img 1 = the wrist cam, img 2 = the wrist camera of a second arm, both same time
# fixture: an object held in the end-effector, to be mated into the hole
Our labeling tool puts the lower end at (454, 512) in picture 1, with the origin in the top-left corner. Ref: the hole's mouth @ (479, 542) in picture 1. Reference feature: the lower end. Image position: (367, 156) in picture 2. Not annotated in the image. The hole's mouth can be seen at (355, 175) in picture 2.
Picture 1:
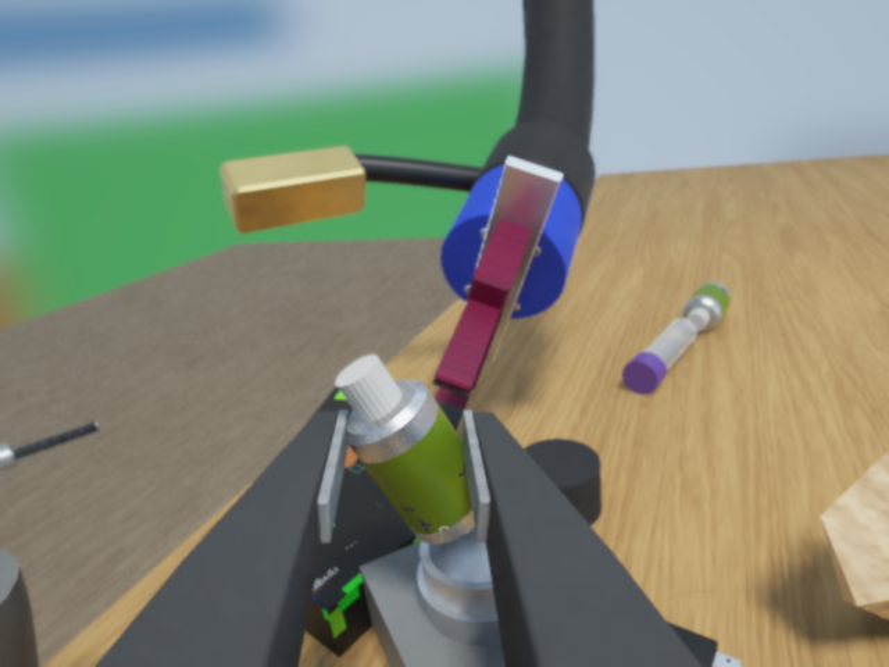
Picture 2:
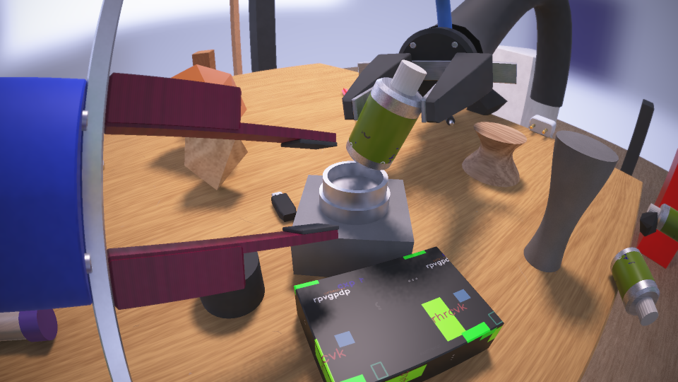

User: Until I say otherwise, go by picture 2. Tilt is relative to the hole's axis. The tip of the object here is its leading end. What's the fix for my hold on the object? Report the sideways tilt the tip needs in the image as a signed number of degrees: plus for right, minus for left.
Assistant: 21°
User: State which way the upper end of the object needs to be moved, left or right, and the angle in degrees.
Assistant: Left, 21 degrees
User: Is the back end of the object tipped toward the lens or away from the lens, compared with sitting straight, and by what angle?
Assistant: Toward the lens, 6°
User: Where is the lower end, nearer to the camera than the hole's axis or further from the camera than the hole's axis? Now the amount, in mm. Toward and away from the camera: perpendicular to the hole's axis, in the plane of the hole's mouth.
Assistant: nearer, 2 mm
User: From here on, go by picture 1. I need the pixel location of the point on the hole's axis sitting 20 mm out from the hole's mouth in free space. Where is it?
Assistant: (471, 486)
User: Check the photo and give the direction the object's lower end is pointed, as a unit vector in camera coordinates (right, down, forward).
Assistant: [0.48, 0.80, 0.37]
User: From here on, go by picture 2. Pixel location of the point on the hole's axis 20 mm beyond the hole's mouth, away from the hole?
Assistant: (357, 141)
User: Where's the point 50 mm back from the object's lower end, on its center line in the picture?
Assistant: (411, 71)
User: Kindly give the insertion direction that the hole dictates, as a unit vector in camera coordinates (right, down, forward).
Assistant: [-0.02, 0.85, 0.53]
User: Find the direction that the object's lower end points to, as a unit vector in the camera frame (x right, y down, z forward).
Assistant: [-0.36, 0.71, 0.60]
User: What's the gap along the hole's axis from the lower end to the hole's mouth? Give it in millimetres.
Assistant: 12 mm
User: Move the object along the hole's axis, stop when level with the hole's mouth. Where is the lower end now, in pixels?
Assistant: (365, 177)
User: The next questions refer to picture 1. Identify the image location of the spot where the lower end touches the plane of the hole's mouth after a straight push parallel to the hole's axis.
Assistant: (459, 546)
